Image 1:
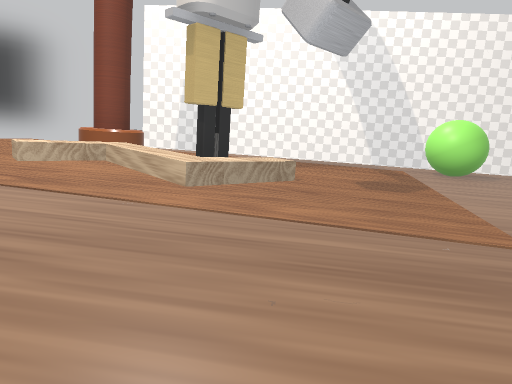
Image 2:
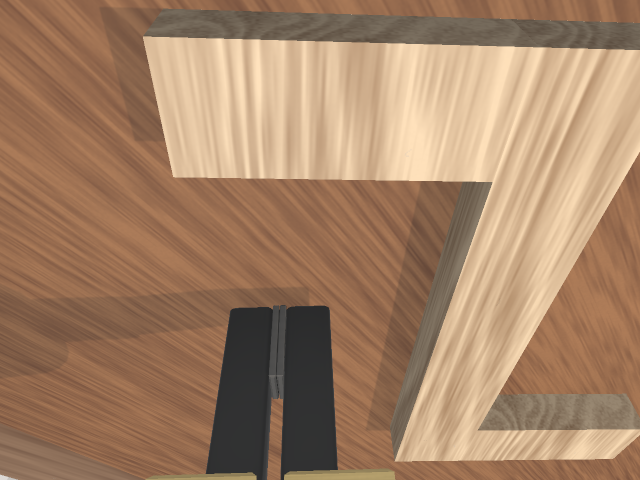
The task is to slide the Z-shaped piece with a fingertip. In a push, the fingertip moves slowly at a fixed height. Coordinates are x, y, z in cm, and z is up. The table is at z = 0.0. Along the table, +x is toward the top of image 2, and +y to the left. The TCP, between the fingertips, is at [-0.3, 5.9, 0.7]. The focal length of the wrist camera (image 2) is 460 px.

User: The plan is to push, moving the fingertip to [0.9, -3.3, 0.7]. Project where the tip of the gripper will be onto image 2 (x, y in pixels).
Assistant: [626, 281]

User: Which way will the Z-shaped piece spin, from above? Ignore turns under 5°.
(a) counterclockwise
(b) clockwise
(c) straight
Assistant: b
